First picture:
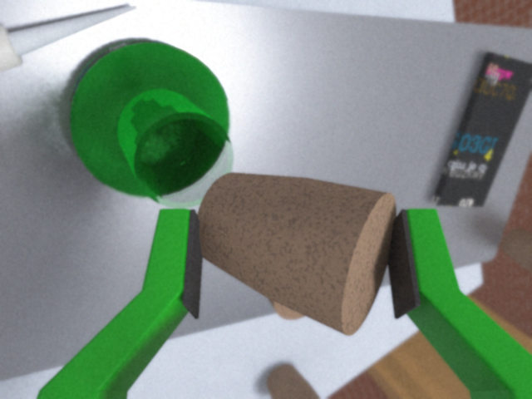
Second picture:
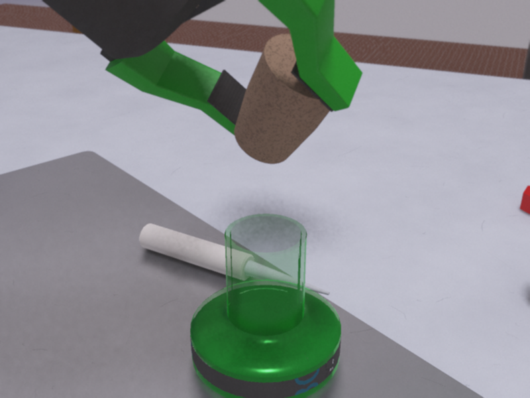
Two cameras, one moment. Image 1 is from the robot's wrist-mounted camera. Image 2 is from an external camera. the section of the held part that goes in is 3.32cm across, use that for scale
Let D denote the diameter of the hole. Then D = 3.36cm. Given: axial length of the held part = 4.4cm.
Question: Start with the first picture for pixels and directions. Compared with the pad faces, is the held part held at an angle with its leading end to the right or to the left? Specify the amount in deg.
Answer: Left, 57°

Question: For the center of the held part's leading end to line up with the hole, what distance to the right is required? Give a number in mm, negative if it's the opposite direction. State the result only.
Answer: 1.0

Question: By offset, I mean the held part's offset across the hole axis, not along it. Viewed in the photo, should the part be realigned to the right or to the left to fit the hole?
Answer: Right

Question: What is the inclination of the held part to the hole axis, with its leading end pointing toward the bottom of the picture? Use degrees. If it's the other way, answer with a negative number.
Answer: 0

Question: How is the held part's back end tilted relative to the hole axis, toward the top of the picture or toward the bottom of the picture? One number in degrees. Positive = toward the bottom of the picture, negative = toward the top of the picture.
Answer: 0

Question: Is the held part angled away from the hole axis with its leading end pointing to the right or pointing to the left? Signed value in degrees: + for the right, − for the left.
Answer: -33

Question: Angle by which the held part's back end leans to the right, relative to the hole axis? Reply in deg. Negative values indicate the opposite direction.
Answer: 33

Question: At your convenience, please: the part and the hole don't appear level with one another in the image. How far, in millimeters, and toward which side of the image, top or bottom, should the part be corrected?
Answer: Toward the top, 0.6 mm

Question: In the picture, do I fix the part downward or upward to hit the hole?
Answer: Fix it upward in the picture.
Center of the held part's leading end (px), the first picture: [225, 217]
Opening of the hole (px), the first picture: [186, 162]
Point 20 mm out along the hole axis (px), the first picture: [201, 181]
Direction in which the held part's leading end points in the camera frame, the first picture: [-0.84, -0.24, 0.49]
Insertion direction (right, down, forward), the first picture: [-0.42, -0.40, 0.82]
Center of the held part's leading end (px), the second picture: [263, 139]
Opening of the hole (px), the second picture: [265, 233]
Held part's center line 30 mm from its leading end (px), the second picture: [291, 91]
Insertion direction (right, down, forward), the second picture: [0.00, 0.89, 0.46]
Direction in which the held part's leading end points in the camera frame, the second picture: [-0.39, 0.57, 0.72]
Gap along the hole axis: 47.0 mm
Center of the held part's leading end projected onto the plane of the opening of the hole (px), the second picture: [263, 233]
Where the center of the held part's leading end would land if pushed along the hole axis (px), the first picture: [183, 164]

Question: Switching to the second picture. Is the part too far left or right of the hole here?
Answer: left
